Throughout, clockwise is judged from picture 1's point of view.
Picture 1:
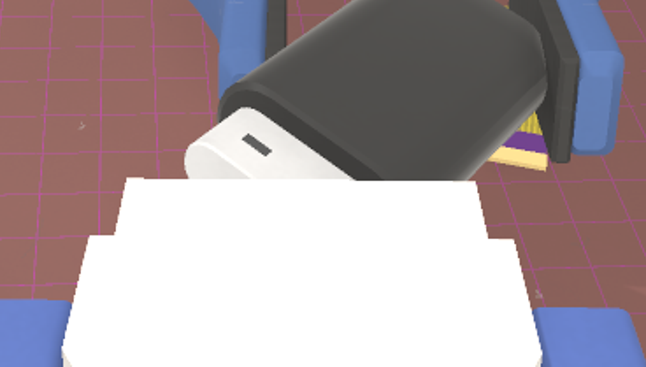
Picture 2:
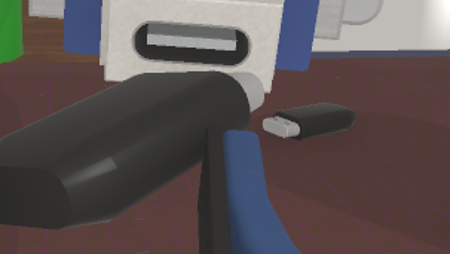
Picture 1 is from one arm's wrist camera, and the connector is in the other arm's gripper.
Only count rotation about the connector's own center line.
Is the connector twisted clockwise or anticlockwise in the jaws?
clockwise

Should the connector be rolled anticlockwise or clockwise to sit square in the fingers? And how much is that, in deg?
anticlockwise, 18°
